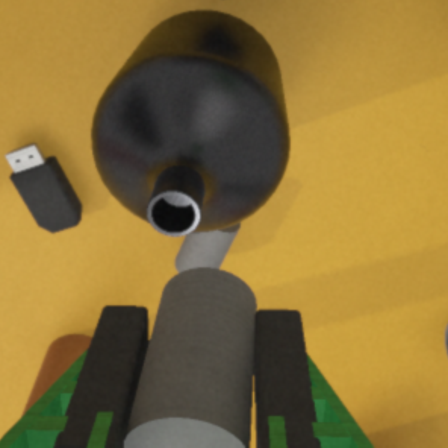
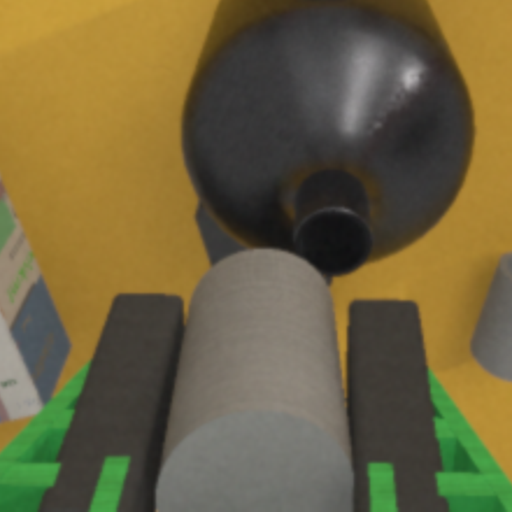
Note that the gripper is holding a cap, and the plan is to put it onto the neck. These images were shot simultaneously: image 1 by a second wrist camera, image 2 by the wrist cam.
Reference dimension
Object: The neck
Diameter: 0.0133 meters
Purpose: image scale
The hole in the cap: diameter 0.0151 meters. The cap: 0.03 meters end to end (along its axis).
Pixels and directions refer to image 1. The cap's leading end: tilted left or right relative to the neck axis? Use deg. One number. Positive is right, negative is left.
1
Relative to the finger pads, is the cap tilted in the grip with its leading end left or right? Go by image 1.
right
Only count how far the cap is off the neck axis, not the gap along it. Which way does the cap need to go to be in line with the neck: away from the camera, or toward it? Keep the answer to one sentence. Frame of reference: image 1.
It needs to go toward the camera.
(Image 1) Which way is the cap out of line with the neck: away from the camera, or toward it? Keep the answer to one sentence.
It is out of line away from the camera.
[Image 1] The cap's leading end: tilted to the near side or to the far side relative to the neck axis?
near side
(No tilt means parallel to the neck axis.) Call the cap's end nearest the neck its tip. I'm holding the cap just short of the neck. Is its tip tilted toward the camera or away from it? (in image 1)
Toward the camera.
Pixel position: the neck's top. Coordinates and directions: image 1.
x=173, y=214
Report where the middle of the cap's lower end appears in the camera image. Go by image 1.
x=209, y=302
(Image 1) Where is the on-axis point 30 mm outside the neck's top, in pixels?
x=150, y=306
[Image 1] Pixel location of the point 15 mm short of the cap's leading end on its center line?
x=199, y=369
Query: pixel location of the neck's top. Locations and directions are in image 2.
x=333, y=243
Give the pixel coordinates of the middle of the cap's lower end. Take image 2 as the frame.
x=261, y=314
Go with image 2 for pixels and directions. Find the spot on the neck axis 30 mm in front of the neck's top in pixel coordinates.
x=340, y=384
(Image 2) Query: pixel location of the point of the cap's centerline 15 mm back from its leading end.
x=259, y=392
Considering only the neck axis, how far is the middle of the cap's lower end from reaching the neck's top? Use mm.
23.1 mm
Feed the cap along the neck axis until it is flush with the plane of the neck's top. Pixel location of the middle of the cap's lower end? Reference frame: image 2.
x=269, y=216
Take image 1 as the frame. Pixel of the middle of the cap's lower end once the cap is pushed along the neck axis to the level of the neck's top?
x=216, y=233
